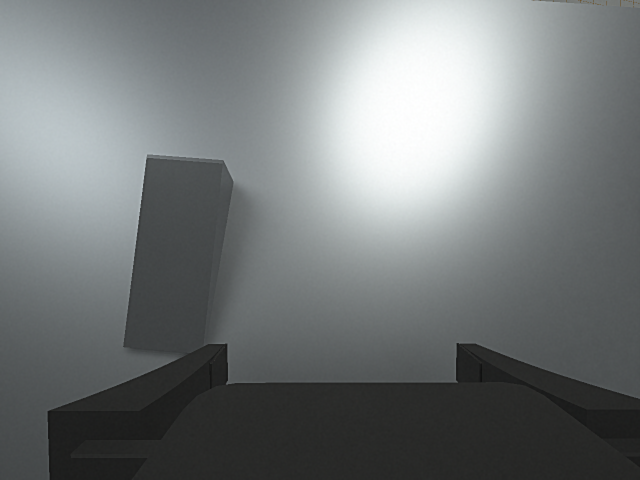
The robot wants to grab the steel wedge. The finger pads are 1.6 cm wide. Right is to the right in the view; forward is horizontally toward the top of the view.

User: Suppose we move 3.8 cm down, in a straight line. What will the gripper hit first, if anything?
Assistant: The table

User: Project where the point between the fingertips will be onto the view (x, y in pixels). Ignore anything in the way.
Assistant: (337, 361)

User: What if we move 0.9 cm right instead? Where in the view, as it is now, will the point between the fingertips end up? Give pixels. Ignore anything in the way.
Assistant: (363, 361)

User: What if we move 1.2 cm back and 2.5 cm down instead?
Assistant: (339, 387)
